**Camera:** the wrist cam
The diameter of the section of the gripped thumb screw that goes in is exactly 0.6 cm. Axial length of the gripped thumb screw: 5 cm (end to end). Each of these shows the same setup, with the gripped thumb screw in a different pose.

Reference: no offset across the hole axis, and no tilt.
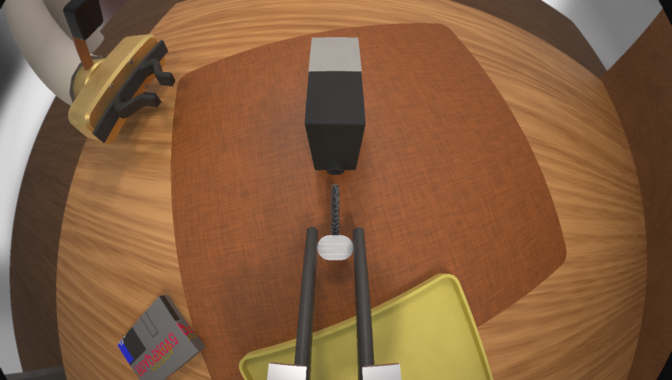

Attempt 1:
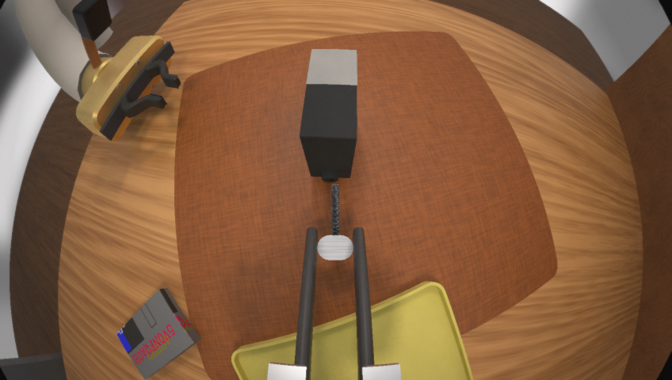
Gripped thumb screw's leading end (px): (335, 185)
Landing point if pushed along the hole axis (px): (335, 176)
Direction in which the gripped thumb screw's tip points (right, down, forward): [0.01, -0.96, 0.30]
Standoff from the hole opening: 7.0 mm

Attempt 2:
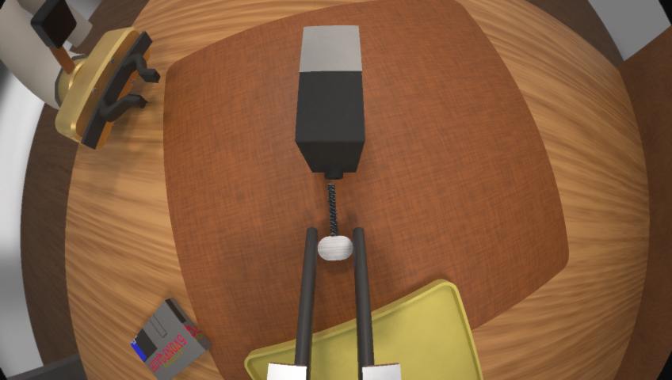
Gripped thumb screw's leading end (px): (331, 183)
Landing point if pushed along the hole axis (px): (331, 178)
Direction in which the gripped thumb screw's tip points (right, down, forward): [-0.07, -0.99, 0.08]
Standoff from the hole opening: 3.4 mm
